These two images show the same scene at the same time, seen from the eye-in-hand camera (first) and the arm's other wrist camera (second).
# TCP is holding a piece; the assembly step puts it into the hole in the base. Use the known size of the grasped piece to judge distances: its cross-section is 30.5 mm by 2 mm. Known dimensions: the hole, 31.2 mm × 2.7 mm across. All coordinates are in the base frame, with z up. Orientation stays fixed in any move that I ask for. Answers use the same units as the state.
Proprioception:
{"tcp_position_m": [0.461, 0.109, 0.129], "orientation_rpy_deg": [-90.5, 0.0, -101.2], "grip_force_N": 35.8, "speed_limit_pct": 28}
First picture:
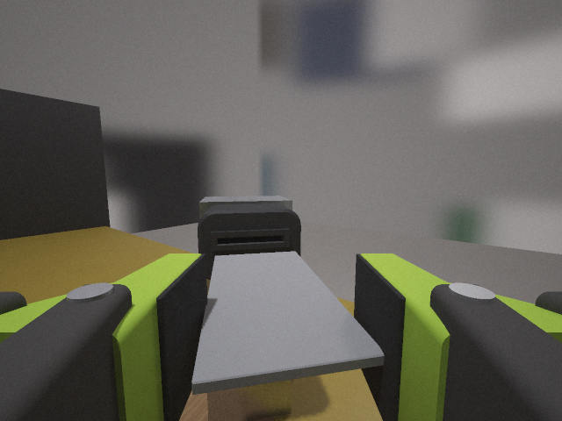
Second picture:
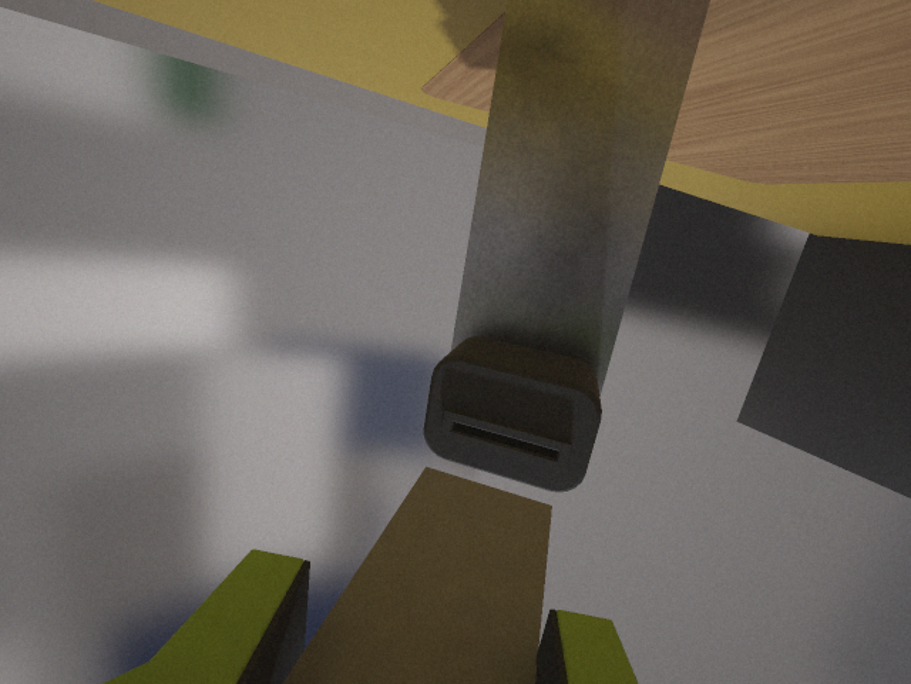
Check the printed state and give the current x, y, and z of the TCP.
[0.461, 0.109, 0.129]
